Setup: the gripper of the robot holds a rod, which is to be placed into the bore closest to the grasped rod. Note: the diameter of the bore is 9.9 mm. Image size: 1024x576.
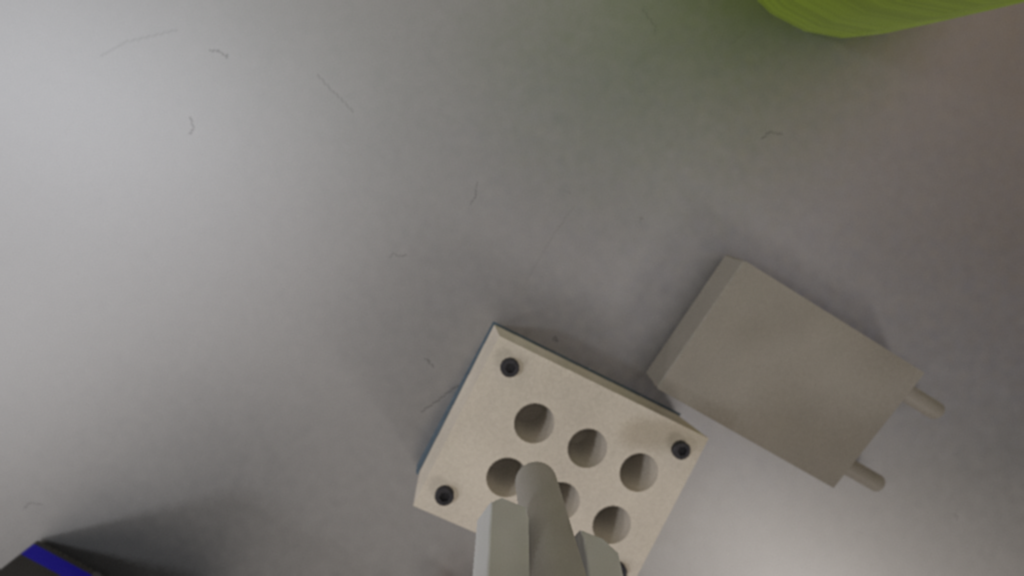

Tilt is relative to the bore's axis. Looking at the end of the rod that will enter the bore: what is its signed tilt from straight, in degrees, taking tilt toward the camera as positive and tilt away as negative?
-3°
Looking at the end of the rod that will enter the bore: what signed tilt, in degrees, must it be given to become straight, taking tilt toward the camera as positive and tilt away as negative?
3°
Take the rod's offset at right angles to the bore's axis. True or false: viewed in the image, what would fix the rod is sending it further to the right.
True
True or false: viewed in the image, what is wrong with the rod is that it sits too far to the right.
False
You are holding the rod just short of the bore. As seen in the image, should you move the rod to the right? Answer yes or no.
Yes
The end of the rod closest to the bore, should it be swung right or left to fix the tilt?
It should be swung left.
